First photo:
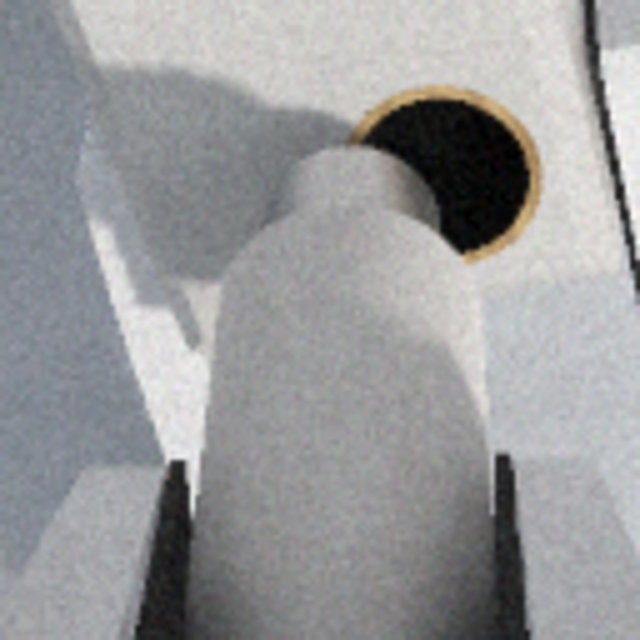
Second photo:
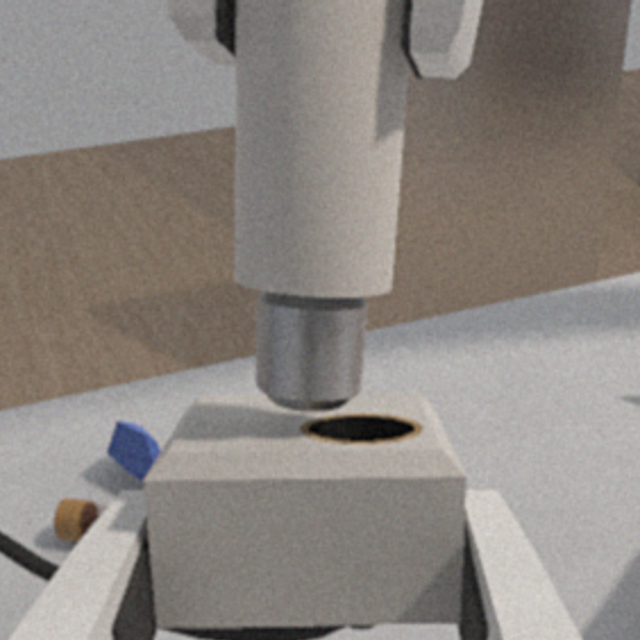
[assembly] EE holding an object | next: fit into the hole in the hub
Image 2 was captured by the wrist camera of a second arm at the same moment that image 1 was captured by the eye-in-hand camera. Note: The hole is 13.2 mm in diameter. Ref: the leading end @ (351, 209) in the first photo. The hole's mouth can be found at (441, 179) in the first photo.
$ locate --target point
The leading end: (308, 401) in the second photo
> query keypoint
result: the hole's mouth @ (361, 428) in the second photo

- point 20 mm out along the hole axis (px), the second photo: (361, 257)

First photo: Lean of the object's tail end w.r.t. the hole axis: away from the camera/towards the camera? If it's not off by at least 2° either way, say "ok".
ok

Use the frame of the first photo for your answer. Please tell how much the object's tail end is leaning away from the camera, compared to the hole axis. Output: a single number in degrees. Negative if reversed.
1
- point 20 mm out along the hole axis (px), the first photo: (425, 326)
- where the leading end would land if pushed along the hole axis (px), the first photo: (355, 188)

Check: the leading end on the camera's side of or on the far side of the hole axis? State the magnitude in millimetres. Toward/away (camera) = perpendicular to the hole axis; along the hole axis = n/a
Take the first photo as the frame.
far side, 2 mm

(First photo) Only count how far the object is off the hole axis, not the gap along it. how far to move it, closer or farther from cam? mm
closer, 2 mm
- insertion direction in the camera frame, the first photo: [0.06, -0.64, 0.77]

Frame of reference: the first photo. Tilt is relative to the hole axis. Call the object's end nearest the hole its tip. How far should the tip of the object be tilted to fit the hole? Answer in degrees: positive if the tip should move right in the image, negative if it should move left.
+4°

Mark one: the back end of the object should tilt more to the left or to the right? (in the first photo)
left
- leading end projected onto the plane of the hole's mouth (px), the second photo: (308, 427)
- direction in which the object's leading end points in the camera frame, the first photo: [-0.01, -0.66, 0.75]
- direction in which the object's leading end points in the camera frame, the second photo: [-0.06, 0.91, 0.42]
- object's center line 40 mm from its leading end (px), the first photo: (343, 572)
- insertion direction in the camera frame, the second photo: [0.00, 0.93, 0.37]
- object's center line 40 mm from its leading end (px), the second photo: (324, 23)
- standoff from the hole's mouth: 3 mm
